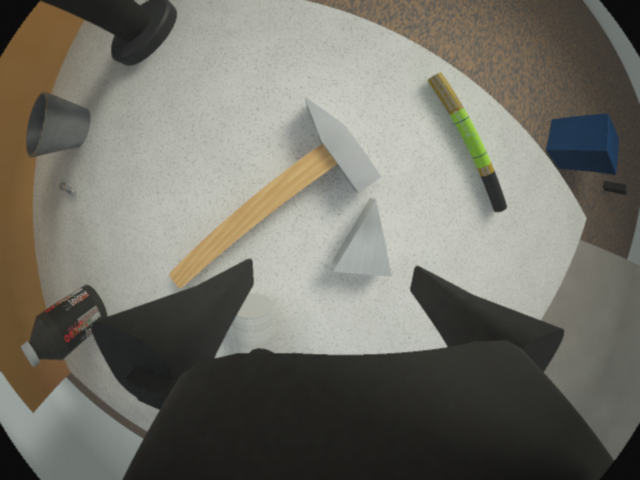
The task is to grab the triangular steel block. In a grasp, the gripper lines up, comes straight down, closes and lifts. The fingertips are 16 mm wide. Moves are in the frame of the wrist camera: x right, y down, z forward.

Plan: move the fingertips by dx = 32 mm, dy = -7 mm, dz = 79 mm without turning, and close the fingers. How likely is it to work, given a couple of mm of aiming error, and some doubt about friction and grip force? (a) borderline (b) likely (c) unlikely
b

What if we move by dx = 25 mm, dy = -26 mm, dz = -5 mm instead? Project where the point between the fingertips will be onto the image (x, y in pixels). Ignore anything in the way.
(385, 225)

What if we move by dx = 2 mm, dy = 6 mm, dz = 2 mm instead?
(338, 286)

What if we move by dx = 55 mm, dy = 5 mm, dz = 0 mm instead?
(432, 282)

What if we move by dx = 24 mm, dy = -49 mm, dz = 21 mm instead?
(371, 189)
